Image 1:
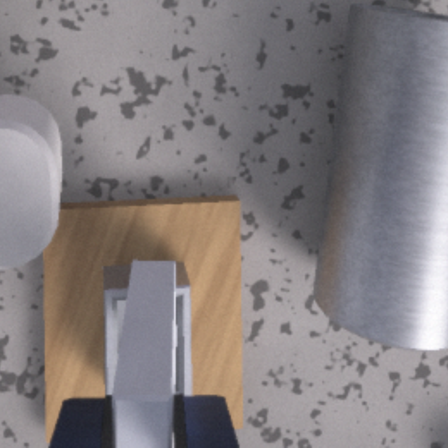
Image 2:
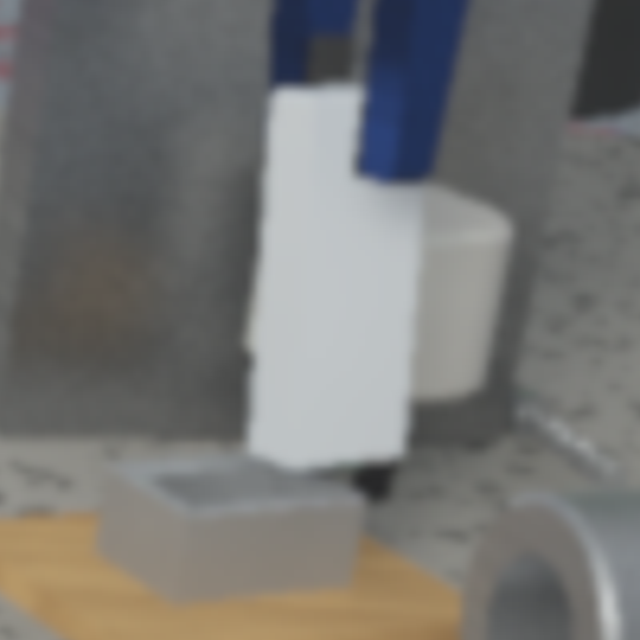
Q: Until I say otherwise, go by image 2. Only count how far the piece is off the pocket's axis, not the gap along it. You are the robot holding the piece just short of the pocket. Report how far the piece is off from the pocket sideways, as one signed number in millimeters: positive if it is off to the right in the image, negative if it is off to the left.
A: +10.6 mm
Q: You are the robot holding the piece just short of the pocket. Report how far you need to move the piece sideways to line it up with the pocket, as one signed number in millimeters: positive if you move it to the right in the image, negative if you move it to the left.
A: -10.6 mm
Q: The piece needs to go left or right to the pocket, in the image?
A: Left
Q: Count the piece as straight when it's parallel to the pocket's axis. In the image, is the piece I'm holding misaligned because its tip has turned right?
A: Yes
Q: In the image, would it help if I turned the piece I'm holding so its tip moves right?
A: No
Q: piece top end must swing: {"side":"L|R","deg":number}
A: {"side":"R","deg":6}
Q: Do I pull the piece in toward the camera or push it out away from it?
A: Pull it in toward the camera, 6.5 mm.
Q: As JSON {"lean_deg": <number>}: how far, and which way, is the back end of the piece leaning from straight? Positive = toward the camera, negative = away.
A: {"lean_deg": -5}
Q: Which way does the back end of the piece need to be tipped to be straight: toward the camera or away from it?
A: The back end needs to be tipped toward the camera.
